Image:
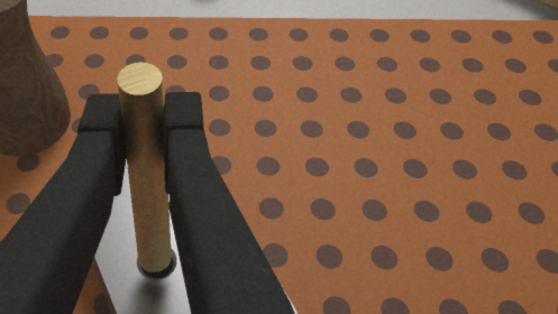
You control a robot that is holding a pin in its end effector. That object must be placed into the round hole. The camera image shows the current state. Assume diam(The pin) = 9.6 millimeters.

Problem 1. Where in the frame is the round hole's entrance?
(156, 261)

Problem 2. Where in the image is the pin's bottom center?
(154, 256)

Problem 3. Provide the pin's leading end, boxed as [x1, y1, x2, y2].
[137, 241, 171, 272]

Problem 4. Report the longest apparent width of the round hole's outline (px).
33 px

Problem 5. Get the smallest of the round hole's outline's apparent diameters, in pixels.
30 px

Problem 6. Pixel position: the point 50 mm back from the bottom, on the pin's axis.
(145, 147)

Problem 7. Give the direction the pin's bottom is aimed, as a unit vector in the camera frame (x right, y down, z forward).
[0.02, 0.75, 0.66]

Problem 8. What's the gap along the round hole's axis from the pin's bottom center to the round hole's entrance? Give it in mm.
8.0 mm

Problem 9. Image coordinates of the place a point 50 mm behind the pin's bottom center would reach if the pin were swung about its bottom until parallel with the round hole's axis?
(145, 147)

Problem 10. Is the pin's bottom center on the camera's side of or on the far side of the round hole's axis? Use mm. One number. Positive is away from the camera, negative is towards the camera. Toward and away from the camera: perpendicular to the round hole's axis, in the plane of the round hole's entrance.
-3.0

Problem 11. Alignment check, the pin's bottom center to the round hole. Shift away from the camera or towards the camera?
away
